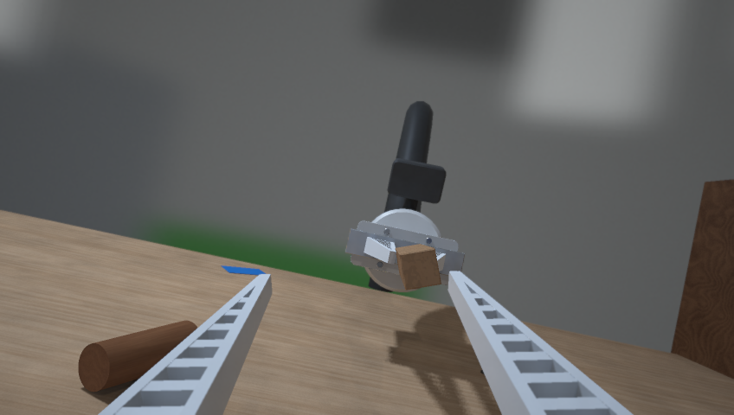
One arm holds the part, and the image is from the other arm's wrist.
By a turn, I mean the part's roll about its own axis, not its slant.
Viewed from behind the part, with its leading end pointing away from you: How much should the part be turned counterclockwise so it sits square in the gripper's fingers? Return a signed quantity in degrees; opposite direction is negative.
22
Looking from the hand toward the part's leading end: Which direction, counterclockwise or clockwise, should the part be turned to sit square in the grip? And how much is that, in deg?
22° counterclockwise
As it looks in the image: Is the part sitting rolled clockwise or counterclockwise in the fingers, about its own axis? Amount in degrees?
22° counterclockwise
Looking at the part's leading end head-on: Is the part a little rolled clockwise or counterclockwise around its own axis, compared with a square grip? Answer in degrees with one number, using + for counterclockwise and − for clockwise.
22
